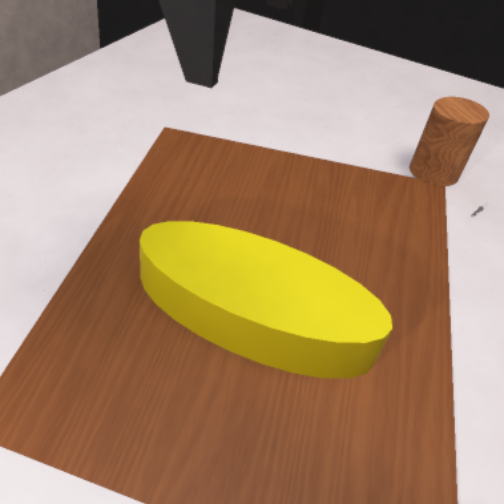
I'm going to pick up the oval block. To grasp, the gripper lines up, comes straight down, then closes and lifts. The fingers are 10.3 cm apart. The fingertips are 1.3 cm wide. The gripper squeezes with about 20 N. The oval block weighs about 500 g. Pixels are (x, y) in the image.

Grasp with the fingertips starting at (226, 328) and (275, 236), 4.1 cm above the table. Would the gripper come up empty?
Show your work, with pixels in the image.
Way in: clear.
The fingers overlap it by 0.3 cm from their tips.
Width at the pads: 8.2 cm
Once gripped, the pads press on it head-on.
Weight: about 500 g
Center of mass: (252, 294), 0.2 cm horizontally from the middle of where it's gripped
The pads can hold that.
Answer: No
